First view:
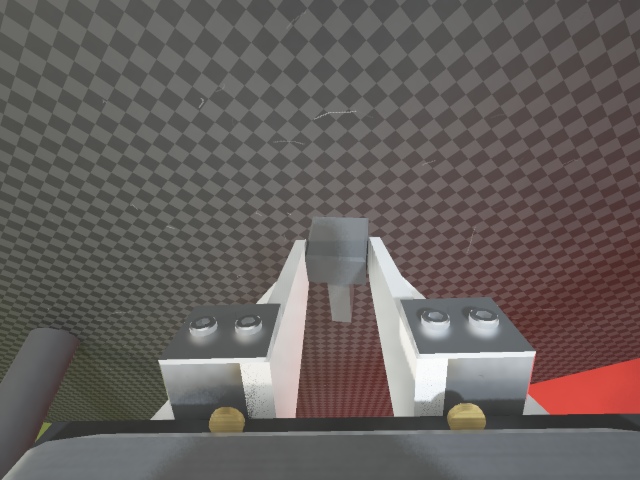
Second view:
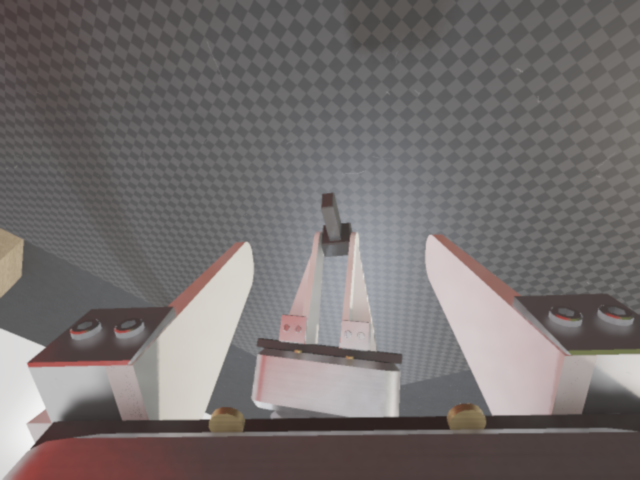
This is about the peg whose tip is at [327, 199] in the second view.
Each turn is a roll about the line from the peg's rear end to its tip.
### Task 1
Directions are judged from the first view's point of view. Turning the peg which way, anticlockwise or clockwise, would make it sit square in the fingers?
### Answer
Anticlockwise
